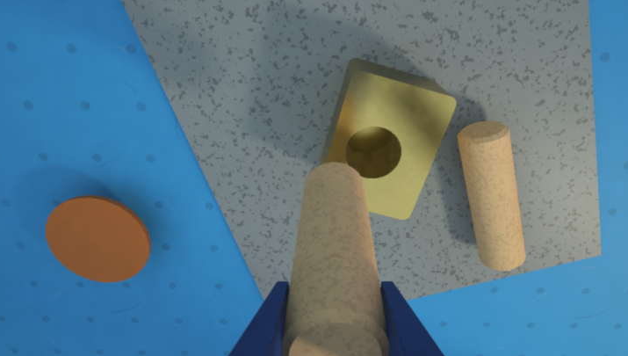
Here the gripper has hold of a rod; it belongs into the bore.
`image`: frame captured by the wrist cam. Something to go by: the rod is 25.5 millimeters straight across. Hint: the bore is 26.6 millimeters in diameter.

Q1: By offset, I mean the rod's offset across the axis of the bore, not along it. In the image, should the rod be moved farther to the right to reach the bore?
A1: Yes
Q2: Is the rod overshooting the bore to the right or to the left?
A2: left
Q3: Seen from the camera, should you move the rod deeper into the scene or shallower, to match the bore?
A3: Shallower
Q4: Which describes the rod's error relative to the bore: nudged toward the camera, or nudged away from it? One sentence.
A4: It's nudged away from the camera.
